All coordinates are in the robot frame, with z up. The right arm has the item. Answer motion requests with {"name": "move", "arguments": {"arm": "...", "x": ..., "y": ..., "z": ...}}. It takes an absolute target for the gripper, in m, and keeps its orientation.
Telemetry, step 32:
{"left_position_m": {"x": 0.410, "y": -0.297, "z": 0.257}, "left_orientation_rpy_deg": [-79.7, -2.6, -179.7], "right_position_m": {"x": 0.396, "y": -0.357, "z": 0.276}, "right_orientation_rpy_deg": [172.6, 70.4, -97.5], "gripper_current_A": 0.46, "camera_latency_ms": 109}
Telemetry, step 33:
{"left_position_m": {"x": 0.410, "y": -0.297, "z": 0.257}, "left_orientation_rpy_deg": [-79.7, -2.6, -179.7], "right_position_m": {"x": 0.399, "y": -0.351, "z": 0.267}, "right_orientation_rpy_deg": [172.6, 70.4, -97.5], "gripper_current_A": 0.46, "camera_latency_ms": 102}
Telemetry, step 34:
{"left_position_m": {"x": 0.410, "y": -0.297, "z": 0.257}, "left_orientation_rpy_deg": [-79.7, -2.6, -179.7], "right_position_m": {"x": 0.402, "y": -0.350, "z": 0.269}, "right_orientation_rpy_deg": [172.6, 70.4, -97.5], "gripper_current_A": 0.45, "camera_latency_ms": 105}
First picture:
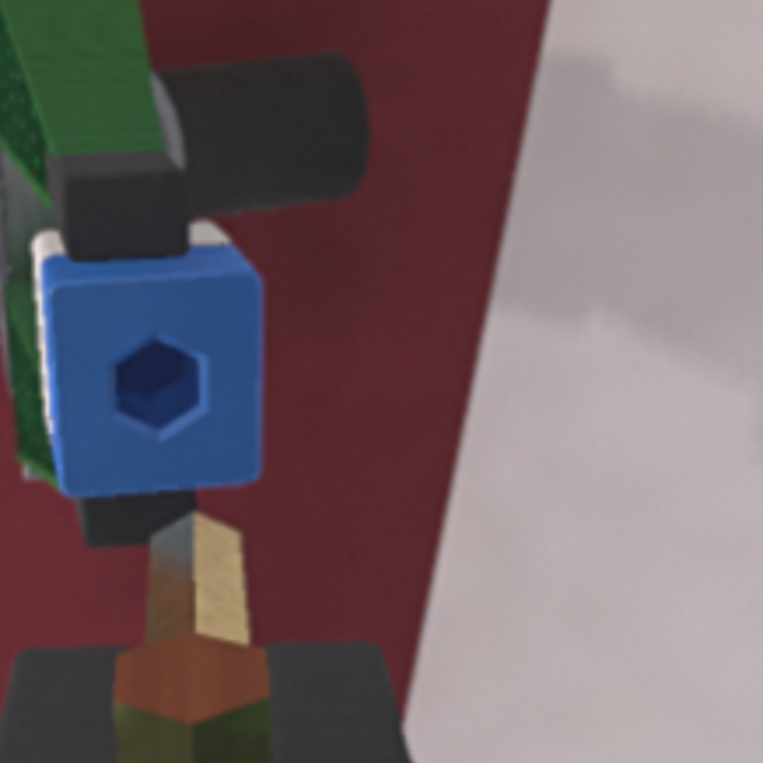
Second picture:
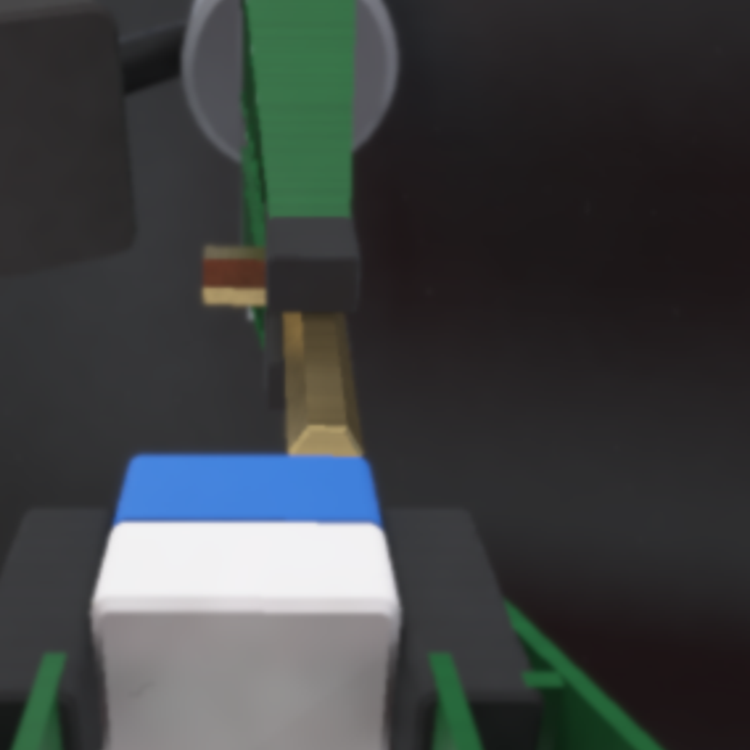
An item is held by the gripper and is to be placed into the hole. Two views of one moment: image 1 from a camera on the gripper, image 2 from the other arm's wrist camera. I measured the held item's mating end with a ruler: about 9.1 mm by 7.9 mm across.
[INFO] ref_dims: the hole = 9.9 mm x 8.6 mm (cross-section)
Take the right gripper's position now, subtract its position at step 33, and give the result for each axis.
{"x": 0.003, "y": 0.001, "z": 0.002}
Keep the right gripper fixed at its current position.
{"name": "move", "arguments": {"arm": "right", "x": 0.402, "y": -0.350, "z": 0.269}}
